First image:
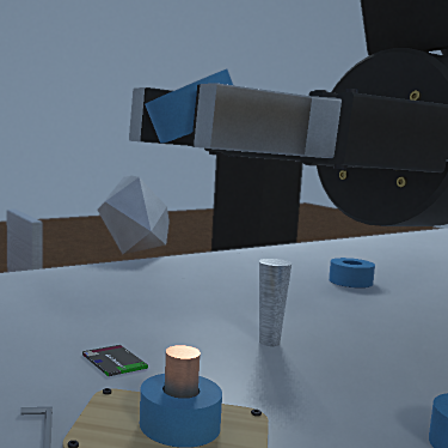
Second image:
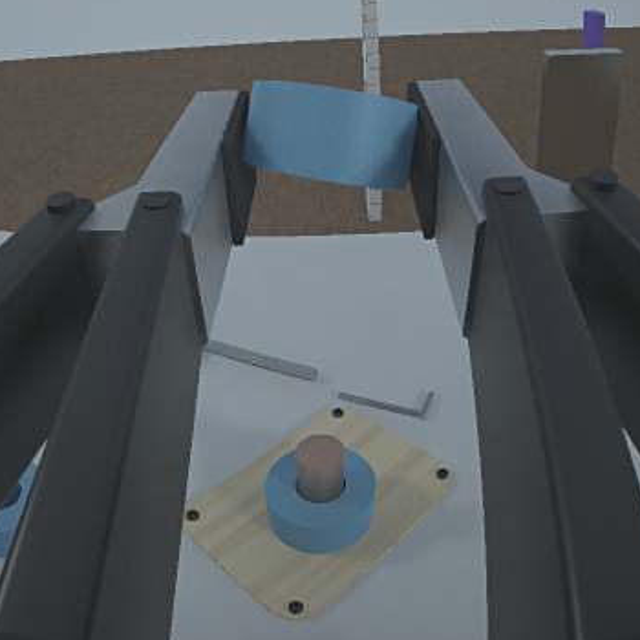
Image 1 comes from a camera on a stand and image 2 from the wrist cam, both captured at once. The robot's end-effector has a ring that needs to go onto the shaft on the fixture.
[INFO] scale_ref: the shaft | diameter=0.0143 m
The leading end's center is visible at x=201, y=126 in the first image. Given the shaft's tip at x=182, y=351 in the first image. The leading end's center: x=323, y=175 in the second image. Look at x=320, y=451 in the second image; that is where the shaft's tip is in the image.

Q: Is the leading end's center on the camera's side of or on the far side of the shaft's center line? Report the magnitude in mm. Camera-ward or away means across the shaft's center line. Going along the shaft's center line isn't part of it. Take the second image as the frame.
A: camera's side, 5.8 mm

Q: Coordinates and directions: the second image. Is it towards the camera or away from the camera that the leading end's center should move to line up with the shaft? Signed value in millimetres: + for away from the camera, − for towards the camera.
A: +5.8

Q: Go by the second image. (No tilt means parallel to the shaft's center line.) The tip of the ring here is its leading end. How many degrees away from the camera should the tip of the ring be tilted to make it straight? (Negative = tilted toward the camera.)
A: 21°

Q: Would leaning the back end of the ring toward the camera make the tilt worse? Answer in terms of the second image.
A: No

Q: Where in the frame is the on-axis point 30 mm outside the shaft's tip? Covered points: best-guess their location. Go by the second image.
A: x=318, y=380

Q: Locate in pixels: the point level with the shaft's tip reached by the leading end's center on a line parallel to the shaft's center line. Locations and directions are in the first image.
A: x=190, y=347

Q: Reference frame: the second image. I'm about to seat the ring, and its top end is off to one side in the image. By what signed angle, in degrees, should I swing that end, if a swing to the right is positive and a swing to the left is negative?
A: -12°

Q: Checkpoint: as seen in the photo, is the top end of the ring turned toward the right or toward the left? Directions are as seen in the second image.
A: right

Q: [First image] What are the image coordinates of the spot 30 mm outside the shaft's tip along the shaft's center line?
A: x=186, y=282

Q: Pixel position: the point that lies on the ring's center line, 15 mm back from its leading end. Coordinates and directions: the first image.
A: x=187, y=90

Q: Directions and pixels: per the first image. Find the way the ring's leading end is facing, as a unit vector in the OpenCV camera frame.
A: [0.39, 0.91, 0.16]

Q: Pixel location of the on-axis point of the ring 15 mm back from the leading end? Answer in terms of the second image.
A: x=335, y=103

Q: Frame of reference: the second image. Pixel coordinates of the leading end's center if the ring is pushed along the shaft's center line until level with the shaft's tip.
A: x=329, y=465

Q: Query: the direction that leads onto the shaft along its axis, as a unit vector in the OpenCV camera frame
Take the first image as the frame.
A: [-0.02, 0.98, 0.19]

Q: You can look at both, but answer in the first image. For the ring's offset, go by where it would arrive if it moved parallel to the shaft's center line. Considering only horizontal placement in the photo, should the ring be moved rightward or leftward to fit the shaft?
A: It should be moved leftward.
